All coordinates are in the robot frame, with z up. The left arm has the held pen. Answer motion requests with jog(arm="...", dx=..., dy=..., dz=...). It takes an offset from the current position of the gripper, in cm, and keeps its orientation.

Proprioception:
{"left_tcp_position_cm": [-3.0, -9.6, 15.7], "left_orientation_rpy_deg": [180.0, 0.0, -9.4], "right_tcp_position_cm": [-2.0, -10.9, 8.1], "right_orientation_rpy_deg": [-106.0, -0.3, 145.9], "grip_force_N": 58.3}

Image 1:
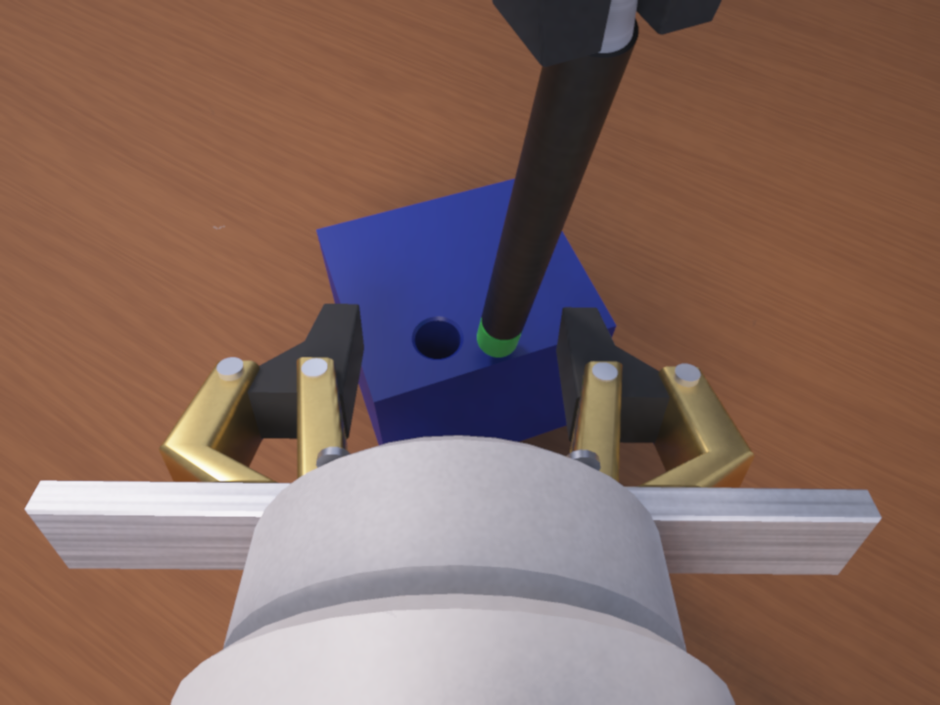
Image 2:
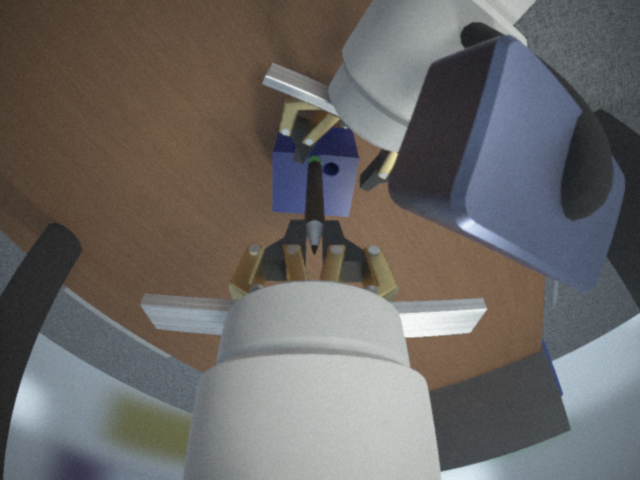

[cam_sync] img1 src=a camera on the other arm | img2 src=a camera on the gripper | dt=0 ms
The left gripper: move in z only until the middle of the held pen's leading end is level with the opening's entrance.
jog(arm="left", dx=0.0, dy=0.0, dz=-0.4)
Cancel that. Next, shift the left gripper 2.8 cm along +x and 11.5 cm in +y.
jog(arm="left", dx=2.8, dy=11.5, dz=0.0)
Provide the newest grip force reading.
58.3 N
